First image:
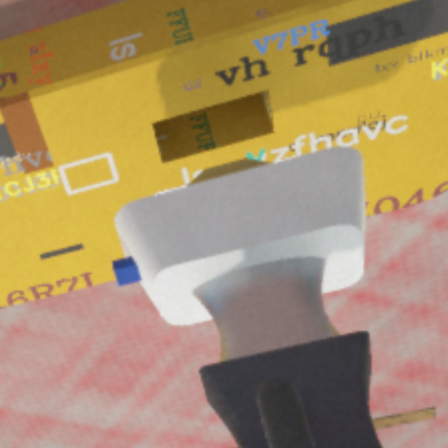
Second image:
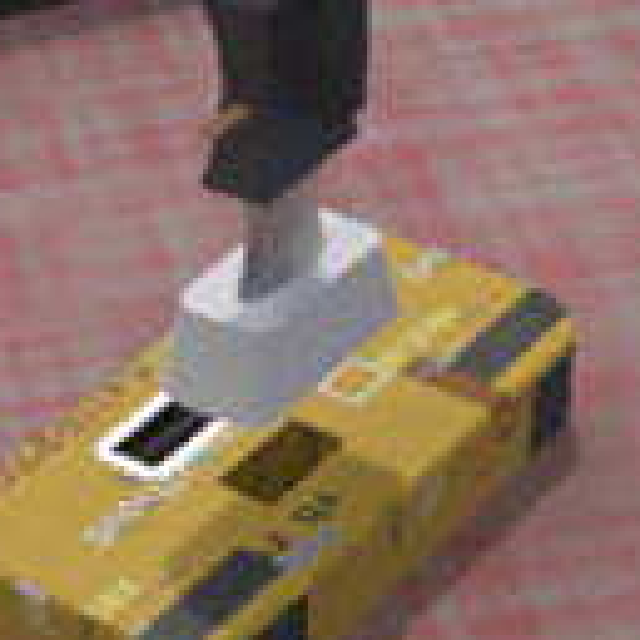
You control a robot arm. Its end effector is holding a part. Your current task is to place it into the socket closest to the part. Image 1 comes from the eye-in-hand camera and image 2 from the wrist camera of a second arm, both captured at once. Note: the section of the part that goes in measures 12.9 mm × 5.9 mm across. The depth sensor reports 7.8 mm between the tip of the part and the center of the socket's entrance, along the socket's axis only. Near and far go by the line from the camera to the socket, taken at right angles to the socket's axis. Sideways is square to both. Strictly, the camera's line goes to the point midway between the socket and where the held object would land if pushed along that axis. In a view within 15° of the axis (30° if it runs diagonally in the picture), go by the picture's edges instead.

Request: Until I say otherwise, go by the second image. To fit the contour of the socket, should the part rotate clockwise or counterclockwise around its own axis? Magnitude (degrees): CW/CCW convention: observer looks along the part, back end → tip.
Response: 0°
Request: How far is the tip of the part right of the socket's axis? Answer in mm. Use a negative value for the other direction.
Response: 0.0
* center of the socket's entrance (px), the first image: (213, 127)
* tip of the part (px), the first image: (226, 169)
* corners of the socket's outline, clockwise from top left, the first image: (151, 123), (268, 89), (275, 132), (162, 163)
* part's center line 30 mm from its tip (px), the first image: (283, 363)
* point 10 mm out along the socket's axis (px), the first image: (229, 182)
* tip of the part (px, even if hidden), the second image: (281, 404)
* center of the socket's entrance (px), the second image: (282, 461)
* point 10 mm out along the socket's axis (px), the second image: (281, 387)
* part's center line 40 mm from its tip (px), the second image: (280, 76)
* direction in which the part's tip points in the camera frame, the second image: [0.08, 0.74, 0.67]
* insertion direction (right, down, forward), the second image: [0.08, 0.74, 0.67]
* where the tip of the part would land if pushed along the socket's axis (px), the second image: (282, 461)
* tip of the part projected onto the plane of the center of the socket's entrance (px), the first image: (213, 127)
